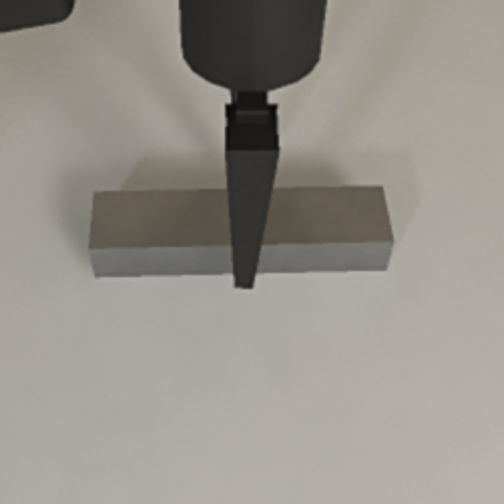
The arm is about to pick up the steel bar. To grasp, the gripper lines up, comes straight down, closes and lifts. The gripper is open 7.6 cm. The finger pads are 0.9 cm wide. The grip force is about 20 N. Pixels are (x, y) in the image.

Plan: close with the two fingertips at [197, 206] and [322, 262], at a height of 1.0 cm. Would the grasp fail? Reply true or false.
true
